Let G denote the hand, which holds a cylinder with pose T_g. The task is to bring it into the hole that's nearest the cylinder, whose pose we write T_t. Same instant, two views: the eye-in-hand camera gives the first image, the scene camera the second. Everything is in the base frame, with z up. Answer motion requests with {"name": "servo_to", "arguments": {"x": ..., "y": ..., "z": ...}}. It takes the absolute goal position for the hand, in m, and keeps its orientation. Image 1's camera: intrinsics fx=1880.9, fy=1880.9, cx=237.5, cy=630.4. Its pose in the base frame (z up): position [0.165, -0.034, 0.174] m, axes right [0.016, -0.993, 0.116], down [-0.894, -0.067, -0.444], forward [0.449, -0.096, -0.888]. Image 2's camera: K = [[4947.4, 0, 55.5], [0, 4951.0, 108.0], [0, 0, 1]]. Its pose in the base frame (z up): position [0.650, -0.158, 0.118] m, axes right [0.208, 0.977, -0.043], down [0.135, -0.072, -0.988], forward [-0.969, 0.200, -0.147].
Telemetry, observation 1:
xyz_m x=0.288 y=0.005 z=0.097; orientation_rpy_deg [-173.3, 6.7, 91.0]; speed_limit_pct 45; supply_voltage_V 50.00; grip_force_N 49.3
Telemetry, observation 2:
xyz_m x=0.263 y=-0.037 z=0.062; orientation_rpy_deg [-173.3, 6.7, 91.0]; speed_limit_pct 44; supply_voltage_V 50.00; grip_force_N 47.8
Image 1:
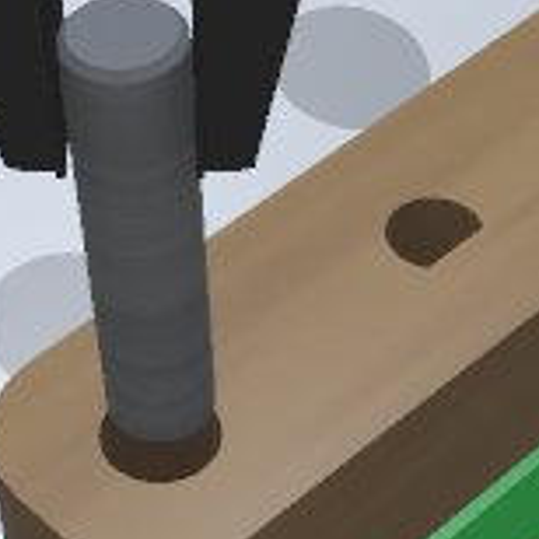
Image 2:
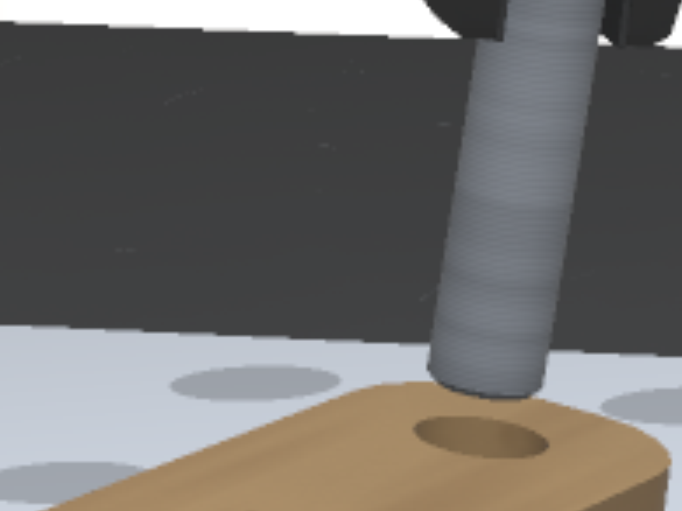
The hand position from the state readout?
x=0.263 y=-0.037 z=0.062
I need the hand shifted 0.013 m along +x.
{"name": "servo_to", "arguments": {"x": 0.276, "y": -0.037, "z": 0.062}}
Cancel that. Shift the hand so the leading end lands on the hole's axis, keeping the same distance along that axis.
{"name": "servo_to", "arguments": {"x": 0.263, "y": -0.037, "z": 0.062}}
